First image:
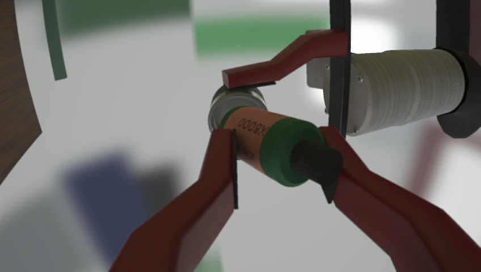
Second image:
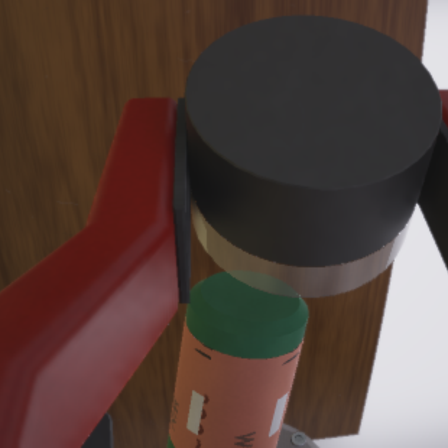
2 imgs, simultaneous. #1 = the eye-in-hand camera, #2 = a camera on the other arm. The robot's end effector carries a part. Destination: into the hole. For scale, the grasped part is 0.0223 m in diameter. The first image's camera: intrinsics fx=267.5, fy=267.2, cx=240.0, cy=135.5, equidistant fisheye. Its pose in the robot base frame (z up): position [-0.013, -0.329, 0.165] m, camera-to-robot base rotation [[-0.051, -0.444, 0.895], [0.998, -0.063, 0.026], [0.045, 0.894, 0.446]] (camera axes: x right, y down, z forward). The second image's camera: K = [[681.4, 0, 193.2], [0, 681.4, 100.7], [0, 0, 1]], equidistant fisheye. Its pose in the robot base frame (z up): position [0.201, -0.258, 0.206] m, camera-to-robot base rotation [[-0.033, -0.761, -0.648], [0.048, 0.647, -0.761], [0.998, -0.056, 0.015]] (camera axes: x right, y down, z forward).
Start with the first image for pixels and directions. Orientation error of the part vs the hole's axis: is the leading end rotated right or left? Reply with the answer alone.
Left

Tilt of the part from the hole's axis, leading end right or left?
Left

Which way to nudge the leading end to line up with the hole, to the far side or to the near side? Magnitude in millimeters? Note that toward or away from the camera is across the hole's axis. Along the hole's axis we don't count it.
7.2 mm to the far side

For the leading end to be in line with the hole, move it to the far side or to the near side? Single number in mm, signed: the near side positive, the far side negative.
-7.2

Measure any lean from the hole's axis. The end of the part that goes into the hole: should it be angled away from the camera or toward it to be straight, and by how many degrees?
Toward the camera, 12°
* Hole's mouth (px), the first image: [238, 122]
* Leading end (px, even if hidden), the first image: [239, 129]
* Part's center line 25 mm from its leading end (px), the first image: [270, 142]
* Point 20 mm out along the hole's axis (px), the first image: [239, 139]
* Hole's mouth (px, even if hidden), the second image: [301, 205]
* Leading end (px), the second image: [250, 294]
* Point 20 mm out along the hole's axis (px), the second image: [291, 276]
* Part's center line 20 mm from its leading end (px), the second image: [234, 380]
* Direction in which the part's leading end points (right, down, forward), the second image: [0.12, -0.96, -0.25]
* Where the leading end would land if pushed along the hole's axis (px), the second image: [255, 210]
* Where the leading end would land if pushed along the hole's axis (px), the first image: [238, 110]

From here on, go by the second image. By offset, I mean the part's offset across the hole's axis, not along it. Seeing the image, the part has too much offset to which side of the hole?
The left

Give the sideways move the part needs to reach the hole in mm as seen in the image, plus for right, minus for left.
+7.0 mm

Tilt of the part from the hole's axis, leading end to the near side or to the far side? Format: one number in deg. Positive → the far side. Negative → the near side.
29
